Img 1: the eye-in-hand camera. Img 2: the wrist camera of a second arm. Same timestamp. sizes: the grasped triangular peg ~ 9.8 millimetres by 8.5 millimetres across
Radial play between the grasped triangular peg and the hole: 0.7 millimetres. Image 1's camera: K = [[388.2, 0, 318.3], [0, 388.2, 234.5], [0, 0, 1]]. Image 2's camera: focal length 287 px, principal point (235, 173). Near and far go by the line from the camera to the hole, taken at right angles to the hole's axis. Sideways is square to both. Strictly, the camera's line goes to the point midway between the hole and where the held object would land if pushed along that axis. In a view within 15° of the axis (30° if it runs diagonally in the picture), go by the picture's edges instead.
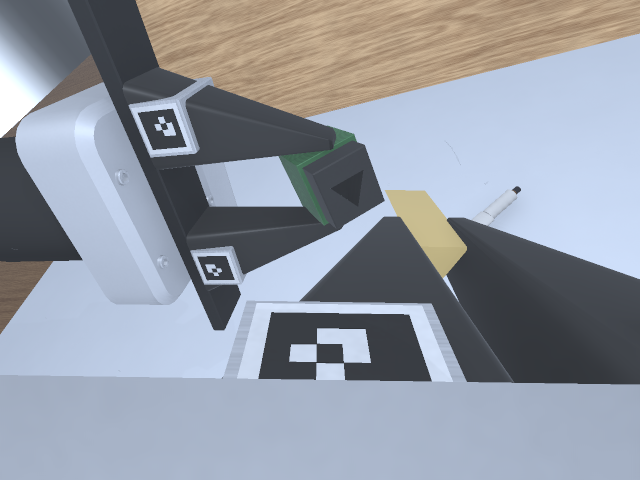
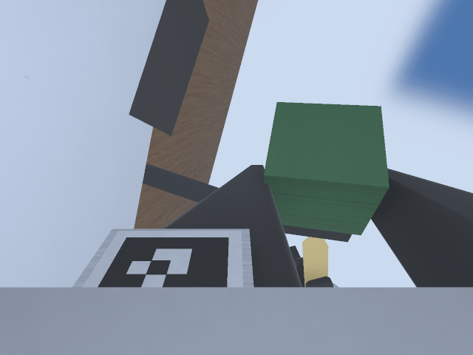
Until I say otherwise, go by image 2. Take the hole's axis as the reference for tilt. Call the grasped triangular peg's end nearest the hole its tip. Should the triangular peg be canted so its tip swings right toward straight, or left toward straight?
Right
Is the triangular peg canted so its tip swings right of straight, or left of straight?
Left
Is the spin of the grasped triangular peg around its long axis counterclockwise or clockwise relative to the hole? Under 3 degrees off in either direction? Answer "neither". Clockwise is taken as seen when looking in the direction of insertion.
clockwise
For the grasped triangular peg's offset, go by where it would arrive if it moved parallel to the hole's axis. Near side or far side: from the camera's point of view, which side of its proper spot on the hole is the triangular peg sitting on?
Far side
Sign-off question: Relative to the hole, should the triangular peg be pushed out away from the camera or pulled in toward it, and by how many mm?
In toward the camera, 3 mm
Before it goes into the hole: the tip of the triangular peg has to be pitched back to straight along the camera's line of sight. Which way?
Toward the lens
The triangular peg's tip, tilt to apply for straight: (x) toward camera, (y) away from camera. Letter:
x
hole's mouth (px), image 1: (350, 188)
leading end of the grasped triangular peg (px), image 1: (403, 201)
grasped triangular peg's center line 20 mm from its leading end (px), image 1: (422, 234)
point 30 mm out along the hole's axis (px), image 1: (402, 220)
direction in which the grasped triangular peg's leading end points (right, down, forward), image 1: [0.01, -0.42, 0.91]
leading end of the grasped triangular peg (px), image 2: (316, 238)
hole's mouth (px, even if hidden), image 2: (312, 208)
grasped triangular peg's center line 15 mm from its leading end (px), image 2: (316, 263)
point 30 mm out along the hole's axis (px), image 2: (305, 244)
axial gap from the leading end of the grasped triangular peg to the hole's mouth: 29 mm
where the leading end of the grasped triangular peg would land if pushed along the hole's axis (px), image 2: (325, 203)
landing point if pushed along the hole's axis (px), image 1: (352, 174)
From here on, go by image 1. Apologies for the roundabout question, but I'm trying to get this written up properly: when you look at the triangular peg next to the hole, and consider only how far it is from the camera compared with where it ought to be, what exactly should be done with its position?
Move it farther from the camera
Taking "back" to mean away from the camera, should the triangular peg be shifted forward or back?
back
